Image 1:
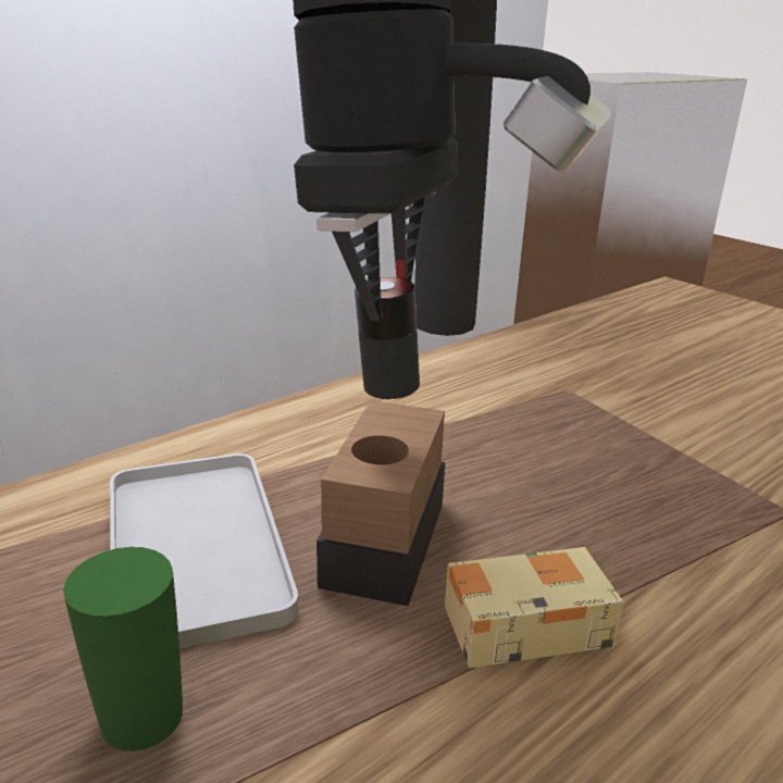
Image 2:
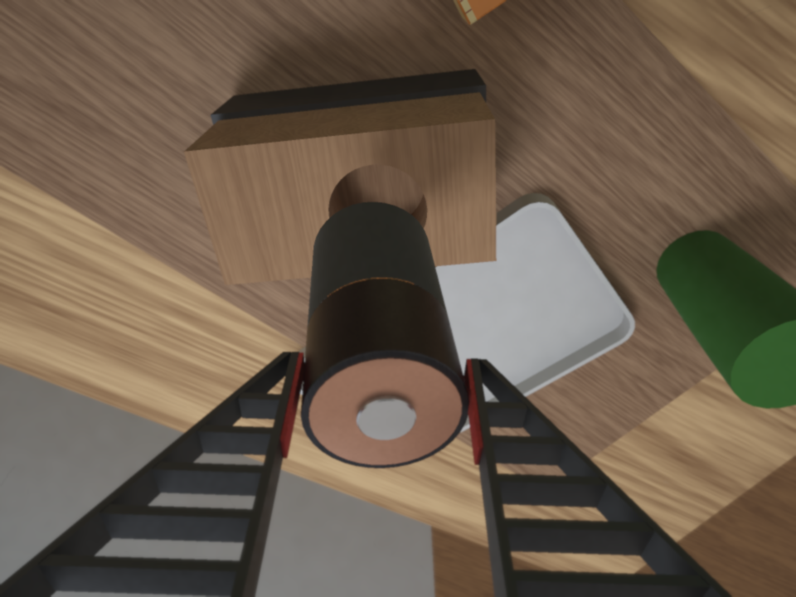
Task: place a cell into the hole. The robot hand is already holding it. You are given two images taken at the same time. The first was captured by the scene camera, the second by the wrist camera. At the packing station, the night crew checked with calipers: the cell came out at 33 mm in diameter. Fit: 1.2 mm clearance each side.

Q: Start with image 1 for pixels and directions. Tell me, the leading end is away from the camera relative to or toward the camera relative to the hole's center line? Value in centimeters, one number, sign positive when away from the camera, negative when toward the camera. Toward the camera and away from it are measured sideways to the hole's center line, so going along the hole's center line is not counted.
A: -0.2

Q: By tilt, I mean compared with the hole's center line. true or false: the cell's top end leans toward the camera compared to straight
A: true

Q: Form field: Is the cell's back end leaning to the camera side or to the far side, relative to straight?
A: The back end leans 3° to the camera side.

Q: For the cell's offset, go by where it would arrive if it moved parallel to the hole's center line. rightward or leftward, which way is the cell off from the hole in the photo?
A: rightward

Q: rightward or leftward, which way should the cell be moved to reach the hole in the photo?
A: leftward

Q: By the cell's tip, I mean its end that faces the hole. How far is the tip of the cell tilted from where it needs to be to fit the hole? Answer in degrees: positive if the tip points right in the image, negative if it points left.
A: +5°

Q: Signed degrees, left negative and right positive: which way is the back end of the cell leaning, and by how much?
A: -5°
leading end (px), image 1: [391, 385]
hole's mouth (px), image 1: [380, 449]
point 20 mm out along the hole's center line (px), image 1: [380, 420]
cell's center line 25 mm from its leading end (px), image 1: [388, 347]
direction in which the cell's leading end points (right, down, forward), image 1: [0.07, 0.87, 0.49]
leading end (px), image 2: [371, 254]
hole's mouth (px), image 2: [377, 212]
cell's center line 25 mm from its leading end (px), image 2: [376, 306]
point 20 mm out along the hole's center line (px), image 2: [375, 237]
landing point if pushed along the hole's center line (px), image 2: [377, 196]
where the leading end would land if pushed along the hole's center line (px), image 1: [389, 451]
